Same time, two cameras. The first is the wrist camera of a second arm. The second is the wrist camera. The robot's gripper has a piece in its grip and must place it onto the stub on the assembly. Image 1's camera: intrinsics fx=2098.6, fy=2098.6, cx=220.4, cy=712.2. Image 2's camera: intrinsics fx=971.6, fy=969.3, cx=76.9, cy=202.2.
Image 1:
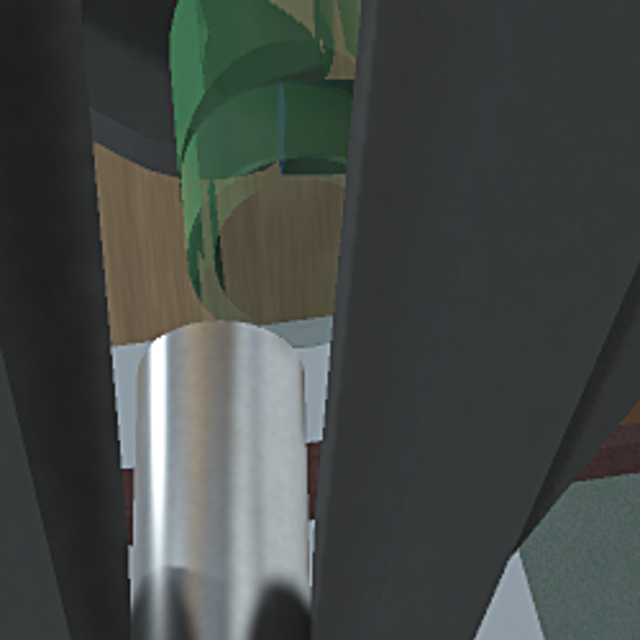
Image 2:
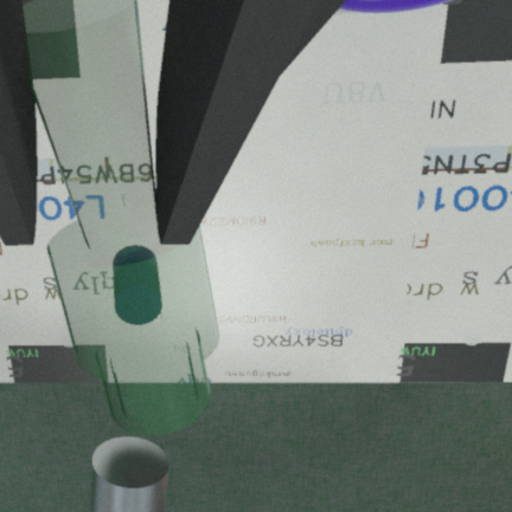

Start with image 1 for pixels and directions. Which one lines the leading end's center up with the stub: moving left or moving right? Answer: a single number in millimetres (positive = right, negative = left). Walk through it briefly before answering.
Leading end at (299, 255), stub at (220, 378)
Gap along the axis ≈ 7.8 mm
Pushed straight on, it lands at (302, 337)
Its miss has a component of 81.8 px right
Scale that way ≈ 13.98 px/mm
Offset = 81.8 / 13.98 = 5.9 mm
So: -5.9
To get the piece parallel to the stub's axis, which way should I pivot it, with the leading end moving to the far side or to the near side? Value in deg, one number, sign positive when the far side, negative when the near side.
+14
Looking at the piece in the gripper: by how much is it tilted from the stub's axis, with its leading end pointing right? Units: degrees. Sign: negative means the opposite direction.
+3
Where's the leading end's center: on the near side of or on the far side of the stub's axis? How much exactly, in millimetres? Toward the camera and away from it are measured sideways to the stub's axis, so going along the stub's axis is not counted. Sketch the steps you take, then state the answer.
Image 1: leading end at (299, 255), stub at (220, 378)
Image 2: leading end at (159, 400), stub at (130, 461)
Let g be the gap along the axis, d the offset away from image 1's camera, and s the offset to the right in image 1
s ≈ 5.9 mm
In image 1 it looks 8.8 mm out along the axis: 0.75 g - 0.66 d + 0.02 s = 8.8
In image 2 it looks 3.9 mm across the axis (right is positive): -1.0 d - 0.05 s = 3.9
Solving: g = 7.9 mm, d = -4.2 mm
So: 4.2 mm to the near side
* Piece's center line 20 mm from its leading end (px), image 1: (279, 120)
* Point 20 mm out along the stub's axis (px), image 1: (220, 181)
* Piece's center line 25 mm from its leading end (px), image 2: (130, 271)
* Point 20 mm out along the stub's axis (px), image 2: (138, 357)
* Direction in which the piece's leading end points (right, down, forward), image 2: [0.21, 0.86, 0.47]
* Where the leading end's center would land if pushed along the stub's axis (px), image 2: (156, 439)
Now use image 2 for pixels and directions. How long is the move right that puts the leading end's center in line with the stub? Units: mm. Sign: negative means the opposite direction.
-3.8
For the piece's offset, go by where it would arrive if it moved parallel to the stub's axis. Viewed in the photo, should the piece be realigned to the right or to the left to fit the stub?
Left
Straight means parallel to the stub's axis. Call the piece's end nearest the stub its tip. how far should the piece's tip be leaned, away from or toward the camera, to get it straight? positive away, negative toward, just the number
-4°
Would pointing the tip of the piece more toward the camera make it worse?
No
